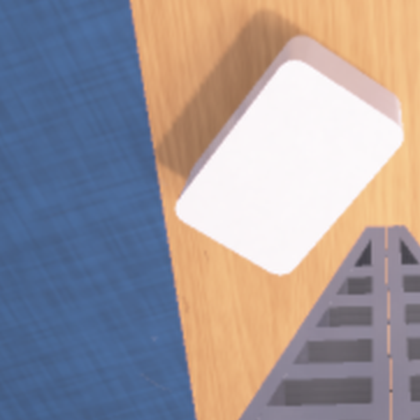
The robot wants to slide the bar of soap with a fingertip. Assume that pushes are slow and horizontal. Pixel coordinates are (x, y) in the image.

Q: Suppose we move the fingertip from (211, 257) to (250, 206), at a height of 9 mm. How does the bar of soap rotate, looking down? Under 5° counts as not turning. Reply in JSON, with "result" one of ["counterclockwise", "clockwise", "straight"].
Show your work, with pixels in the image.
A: In the image, it goes mostly up.
The center of mass is at (290, 156). Projected to the push's height, it's at (291, 151).
The push's line passes through the center of mass.
Pushing up, through the center of mass, slides it with almost no turn.
Answer: {"result": "straight"}
